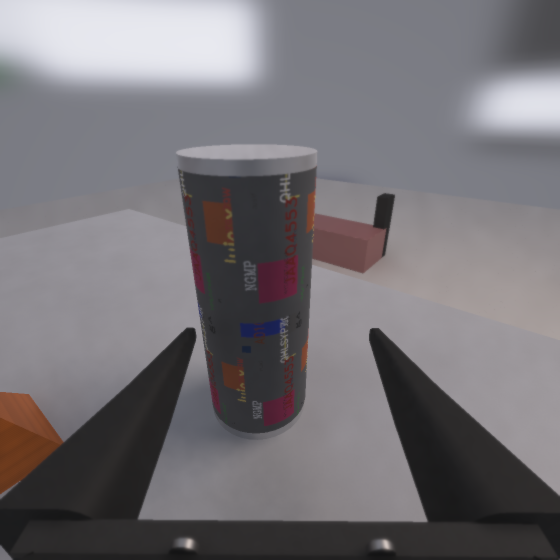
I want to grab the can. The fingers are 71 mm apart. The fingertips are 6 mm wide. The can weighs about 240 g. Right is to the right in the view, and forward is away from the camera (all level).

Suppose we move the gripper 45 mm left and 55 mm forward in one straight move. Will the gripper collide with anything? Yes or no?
Yes

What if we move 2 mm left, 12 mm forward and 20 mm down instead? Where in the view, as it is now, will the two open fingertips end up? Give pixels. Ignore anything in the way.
(202, 351) and (352, 351)
